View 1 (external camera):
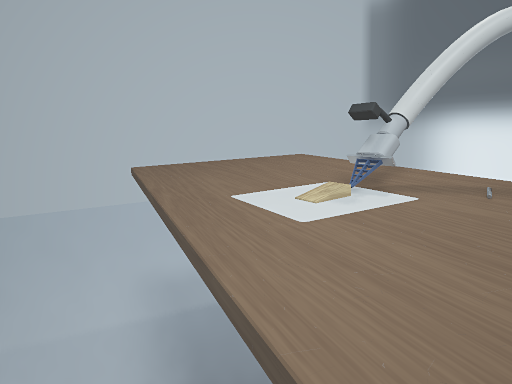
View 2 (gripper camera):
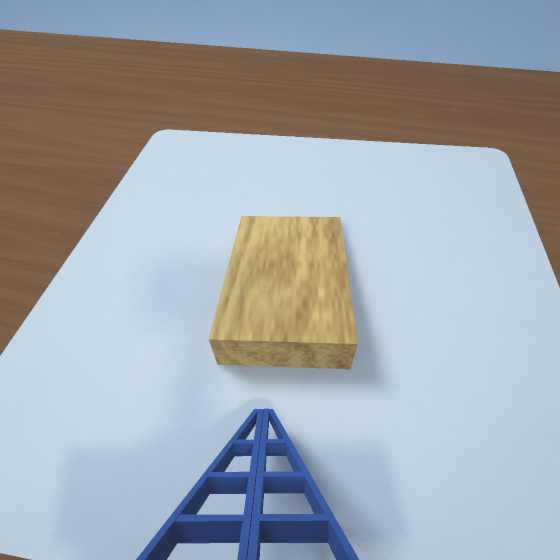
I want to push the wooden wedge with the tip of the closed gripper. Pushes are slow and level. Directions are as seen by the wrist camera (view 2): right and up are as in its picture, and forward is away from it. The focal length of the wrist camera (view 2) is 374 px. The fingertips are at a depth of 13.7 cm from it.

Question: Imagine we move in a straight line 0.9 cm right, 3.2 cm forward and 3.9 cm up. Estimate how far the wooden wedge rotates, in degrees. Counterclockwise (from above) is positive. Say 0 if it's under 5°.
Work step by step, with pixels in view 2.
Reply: The push goes from [263, 413] to [287, 301].
In view 2, it goes mostly up.
The center of mass is at [286, 292]. Projected to the push's height, it's at [286, 287].
The push's line passes through the center of mass.
Pushing up, through the center of mass, slides it with almost no turn.
Answer: 0

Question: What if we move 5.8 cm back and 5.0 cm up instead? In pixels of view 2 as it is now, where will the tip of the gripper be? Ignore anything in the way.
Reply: [251, 276]

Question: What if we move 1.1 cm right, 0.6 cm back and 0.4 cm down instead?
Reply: [294, 431]
